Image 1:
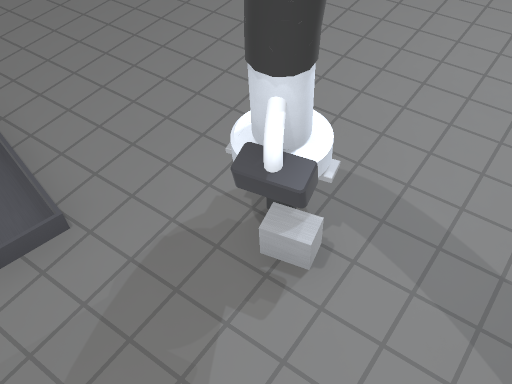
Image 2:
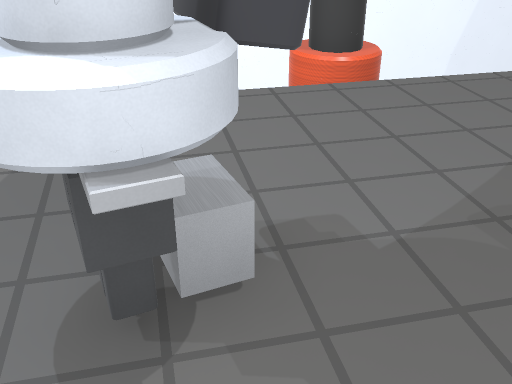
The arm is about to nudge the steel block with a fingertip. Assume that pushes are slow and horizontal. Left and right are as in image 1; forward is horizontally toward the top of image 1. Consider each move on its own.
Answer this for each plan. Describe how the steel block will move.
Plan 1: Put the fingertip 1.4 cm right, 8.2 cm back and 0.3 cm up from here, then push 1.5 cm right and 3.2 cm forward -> It slides, and turns counterclockwise by about 35° (seen from above).
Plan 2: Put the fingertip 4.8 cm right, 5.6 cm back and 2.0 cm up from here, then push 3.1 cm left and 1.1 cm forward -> It slides along with almost no turn.
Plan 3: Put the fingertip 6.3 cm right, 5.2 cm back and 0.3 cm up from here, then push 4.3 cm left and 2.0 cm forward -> It slides, and turns counterclockwise by about 15° (seen from above).
